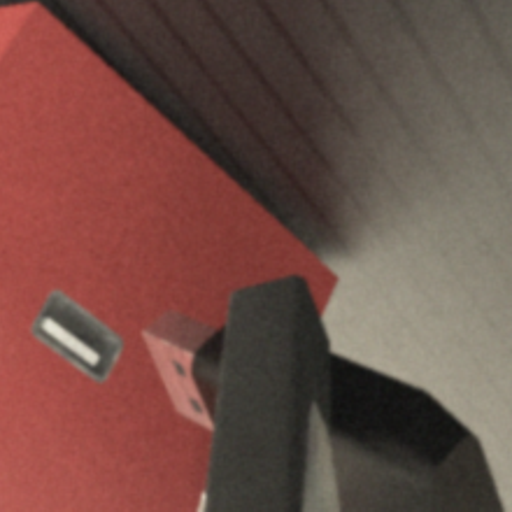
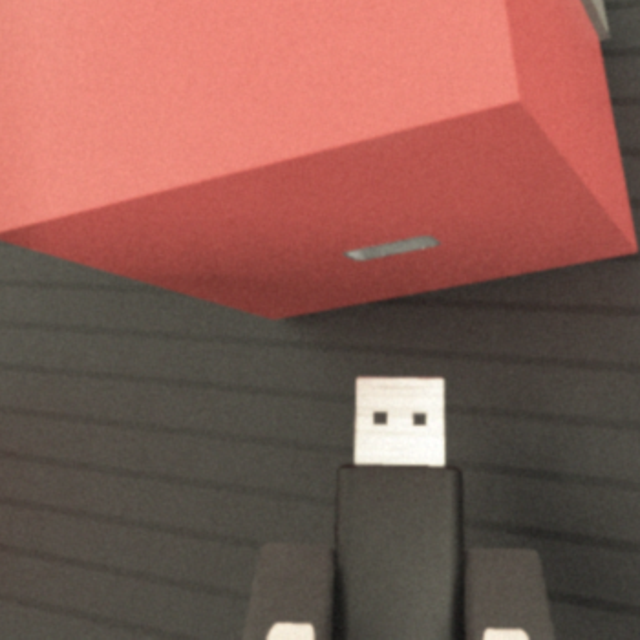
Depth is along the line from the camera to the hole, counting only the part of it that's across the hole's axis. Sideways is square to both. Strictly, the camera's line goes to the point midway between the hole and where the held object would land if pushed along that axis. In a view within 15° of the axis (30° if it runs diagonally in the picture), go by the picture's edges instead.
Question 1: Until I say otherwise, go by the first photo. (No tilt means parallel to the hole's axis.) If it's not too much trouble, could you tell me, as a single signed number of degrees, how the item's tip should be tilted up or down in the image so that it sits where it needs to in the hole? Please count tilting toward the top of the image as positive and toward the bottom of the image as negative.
-9°
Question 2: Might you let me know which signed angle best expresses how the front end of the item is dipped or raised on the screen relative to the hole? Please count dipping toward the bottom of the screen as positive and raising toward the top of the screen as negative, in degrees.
-9°
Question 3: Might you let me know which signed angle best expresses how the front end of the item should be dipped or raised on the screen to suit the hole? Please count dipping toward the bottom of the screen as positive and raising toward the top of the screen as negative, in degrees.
+9°
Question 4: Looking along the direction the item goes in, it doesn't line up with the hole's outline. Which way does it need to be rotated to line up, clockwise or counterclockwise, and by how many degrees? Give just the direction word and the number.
counterclockwise 23
